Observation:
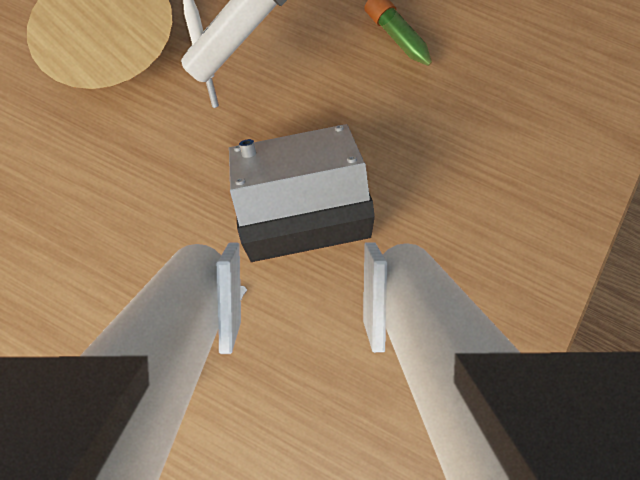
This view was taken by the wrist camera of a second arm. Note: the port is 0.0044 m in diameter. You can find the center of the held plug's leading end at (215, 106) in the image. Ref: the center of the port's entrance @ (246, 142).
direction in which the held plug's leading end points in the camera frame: [0.15, 0.82, 0.55]
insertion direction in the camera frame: [0.15, 0.82, 0.55]
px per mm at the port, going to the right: 1.9
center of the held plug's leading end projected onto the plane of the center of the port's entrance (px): (219, 120)
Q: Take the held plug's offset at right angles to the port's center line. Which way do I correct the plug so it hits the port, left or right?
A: right
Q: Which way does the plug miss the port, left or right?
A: left
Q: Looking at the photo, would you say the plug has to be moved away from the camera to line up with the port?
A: No
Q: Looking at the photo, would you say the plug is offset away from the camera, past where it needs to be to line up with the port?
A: Yes
